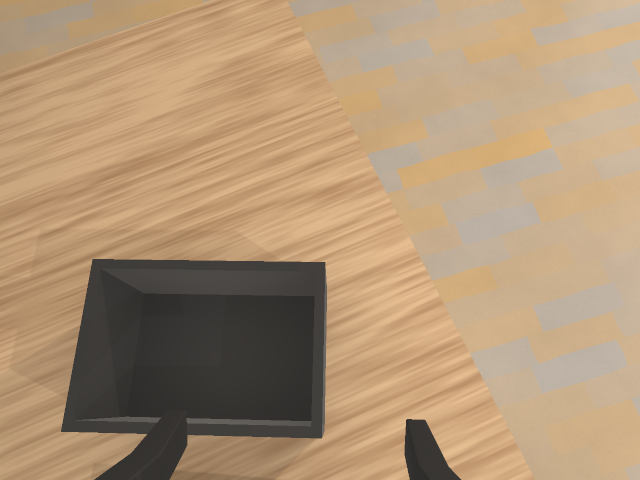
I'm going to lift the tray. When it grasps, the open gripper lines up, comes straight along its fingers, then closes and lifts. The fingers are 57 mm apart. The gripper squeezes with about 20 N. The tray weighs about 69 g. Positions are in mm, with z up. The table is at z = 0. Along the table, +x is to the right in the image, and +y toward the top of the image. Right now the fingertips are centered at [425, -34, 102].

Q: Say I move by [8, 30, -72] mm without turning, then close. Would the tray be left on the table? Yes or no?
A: No

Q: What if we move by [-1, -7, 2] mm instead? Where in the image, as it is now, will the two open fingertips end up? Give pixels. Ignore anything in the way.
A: [176, 458] and [402, 468]
